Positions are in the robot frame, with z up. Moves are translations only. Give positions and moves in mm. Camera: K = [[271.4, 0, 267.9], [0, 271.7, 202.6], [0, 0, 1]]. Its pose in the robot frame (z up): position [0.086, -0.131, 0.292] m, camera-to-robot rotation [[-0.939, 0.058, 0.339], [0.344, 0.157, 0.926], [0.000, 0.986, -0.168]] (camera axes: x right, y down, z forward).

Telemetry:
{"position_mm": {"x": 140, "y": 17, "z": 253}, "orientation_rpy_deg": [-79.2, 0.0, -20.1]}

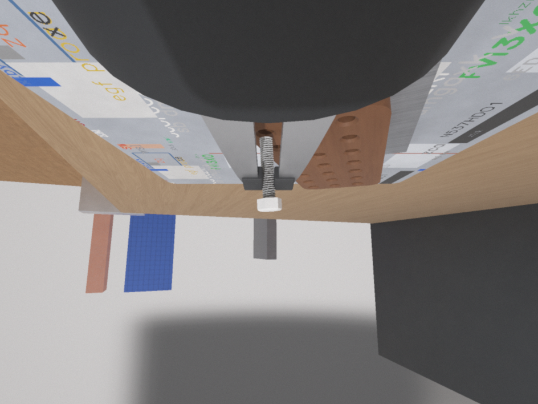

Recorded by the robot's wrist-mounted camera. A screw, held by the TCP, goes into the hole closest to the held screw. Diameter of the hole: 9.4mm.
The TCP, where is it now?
{"x": 140, "y": 17, "z": 253}
